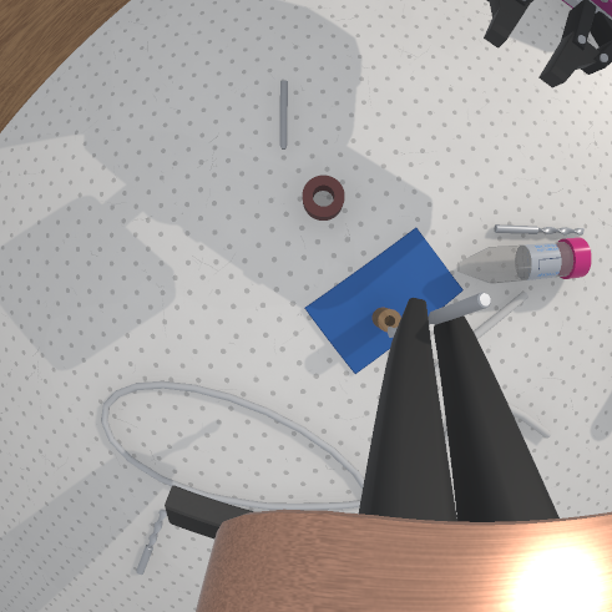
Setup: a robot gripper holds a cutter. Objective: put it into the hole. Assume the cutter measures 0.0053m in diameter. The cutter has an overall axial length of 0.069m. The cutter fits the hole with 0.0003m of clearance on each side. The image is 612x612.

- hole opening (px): [389, 320]
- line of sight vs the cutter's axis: 27 degrees
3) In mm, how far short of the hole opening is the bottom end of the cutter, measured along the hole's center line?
Hard to tell from nearly end-on: roughly 28 to 51 mm. A look from the side would settle it.
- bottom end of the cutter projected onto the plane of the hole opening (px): [379, 326]
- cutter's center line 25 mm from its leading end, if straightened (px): [400, 338]
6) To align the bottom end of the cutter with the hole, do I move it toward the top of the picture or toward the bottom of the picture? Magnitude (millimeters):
3 mm up
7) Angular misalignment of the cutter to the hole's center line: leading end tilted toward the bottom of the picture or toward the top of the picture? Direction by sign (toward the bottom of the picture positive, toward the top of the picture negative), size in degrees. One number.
13
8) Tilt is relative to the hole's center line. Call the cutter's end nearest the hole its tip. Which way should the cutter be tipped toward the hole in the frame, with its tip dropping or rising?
rising
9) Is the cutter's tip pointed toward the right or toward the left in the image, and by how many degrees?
Toward the left, 16°
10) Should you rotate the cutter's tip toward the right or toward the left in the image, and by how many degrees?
Toward the right, 16°
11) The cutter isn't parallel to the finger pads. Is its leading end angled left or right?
left
